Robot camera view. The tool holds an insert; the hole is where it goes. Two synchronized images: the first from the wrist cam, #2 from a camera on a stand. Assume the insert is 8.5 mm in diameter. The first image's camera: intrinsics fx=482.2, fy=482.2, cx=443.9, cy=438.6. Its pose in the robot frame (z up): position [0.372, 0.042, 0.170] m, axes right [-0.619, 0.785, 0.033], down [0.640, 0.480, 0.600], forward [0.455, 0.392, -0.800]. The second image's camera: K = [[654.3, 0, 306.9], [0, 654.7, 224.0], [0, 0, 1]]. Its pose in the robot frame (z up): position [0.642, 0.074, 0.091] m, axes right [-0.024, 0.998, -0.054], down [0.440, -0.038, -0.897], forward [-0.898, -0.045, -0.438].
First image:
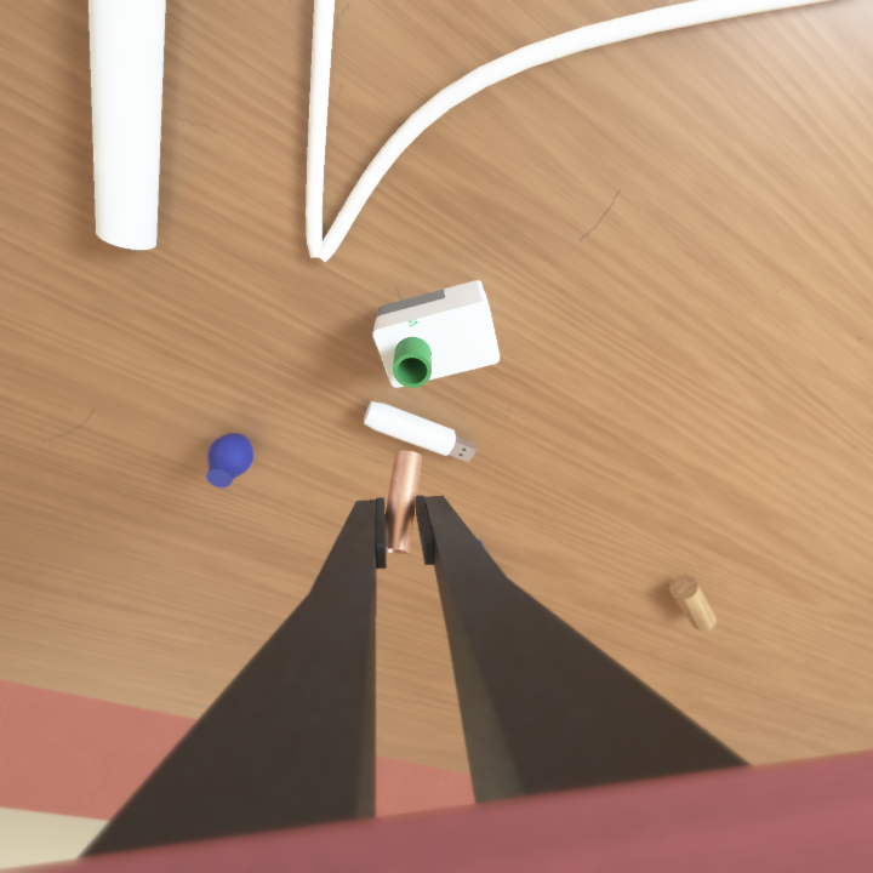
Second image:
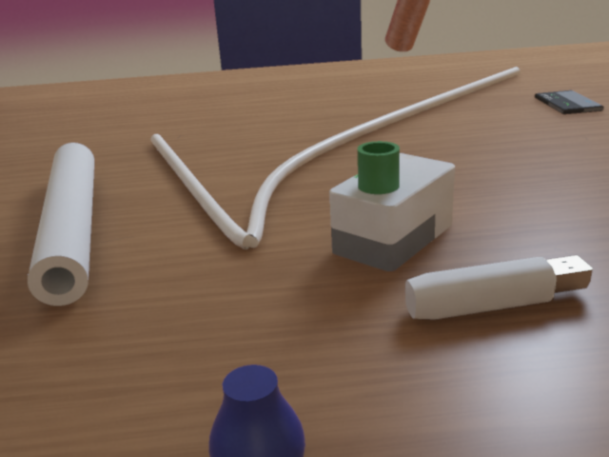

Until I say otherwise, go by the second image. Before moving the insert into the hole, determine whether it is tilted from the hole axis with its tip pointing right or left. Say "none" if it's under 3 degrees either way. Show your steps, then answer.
Tip at [399, 41]
10 mm back along its center line: [409, 13]
If it were straight, that would be at [399, 5]
The difference has a component of 9.4 px right
At about 3.64 px/mm, that's 9.4 / 3.64 = 2.6 mm
Its tail end leans asin(2.6 / 10) = 15° that way, so its tip points left
Answer: Left
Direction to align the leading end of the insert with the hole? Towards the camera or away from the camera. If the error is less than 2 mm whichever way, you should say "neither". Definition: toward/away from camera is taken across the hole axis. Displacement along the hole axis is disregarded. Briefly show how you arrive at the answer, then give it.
The second image: tip at [399, 41], hole at [378, 148]
The first image: tip at [408, 455], hole at [412, 371]
Let g be the gap along the axis, d the offset away from the second image's camera, and s the offset to the right in the second image
s ≈ 6.3 mm
In the second image it looks 30.2 mm out along the axis: 0.94 g + 0.33 d - 0.01 s = 30.2
In the first image it looks 25.7 mm out along the axis: 0.48 g - 0.68 d + 0.55 s = 25.7
Solving: g = 35.0 mm, d = -8.0 mm
Answer: Away
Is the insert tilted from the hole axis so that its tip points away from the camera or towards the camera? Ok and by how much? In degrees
29 degrees away
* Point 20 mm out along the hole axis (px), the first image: [411, 401]
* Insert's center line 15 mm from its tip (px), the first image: [401, 503]
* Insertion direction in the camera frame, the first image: [-0.03, -0.60, 0.80]
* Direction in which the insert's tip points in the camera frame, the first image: [0.11, -0.92, 0.37]
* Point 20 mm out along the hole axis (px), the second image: [377, 86]
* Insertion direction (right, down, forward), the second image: [0.05, 0.90, 0.44]
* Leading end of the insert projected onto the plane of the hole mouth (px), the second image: [398, 156]
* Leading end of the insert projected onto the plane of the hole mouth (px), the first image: [411, 395]
